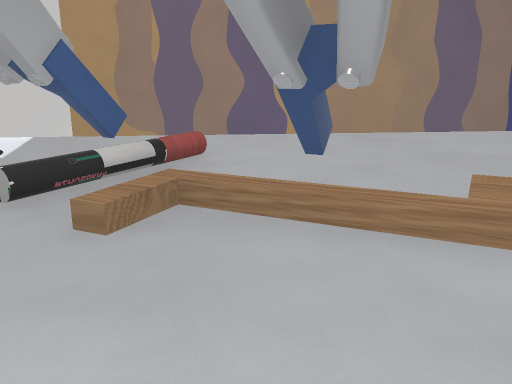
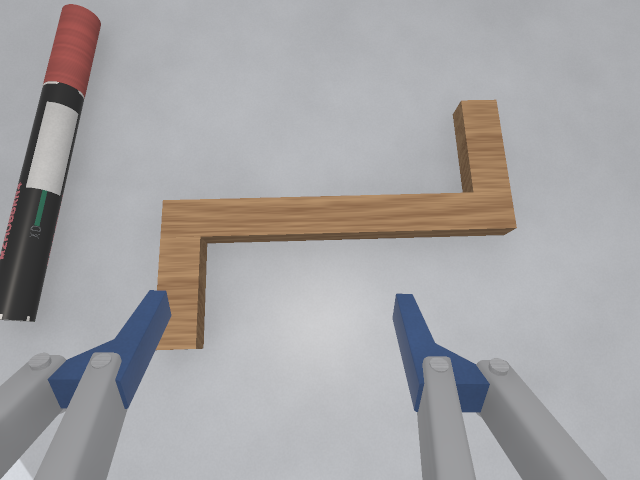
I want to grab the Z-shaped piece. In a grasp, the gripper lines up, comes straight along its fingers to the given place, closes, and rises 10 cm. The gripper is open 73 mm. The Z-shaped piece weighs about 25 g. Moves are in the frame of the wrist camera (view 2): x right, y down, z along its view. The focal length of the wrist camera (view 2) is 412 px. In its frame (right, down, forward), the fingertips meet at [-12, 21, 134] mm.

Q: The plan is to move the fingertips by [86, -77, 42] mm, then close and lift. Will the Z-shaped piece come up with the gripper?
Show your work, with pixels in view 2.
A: Open fingertips: [406, 106] and [576, 110]
Their height above the table: 17 mm
Way in: clear.
Between the pads: nothing. They close 2 mm to the side of it.
Answer: No.

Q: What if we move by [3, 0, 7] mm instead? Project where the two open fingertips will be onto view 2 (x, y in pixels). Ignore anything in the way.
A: [185, 300] and [399, 303]

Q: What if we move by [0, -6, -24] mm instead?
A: [137, 294] and [411, 298]
